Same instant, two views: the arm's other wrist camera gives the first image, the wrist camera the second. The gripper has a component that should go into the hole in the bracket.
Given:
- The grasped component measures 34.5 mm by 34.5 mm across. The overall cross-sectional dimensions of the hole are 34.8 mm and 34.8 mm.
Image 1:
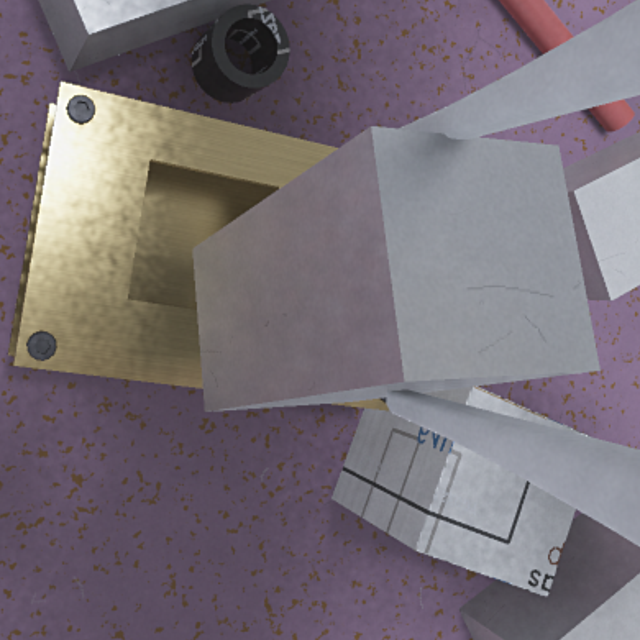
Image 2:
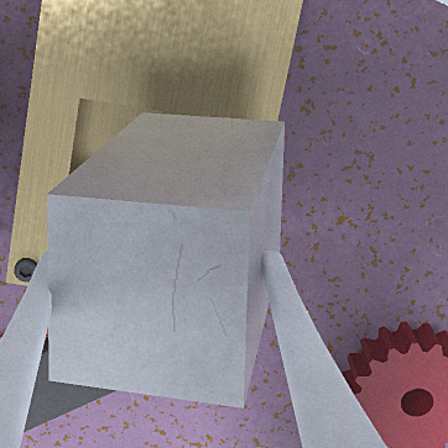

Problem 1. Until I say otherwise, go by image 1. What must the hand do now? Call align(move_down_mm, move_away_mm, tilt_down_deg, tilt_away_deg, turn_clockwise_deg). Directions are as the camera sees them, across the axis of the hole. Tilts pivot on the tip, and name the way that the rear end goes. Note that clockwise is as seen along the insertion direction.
align(-19.5, -6.8, 13, -5, 9)
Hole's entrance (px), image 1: [205, 241]
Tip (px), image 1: [271, 327]
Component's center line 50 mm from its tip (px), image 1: [415, 277]
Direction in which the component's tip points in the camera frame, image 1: [-0.39, 0.22, 0.89]
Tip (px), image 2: [210, 186]
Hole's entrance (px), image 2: [133, 167]
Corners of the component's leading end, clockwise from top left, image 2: [142, 112], [284, 121], [279, 260], [141, 246]
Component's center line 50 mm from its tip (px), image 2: [165, 263]
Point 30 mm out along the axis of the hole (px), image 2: [129, 212]
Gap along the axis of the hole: 28 mm
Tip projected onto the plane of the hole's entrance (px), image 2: [205, 146]
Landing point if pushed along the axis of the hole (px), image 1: [228, 319]
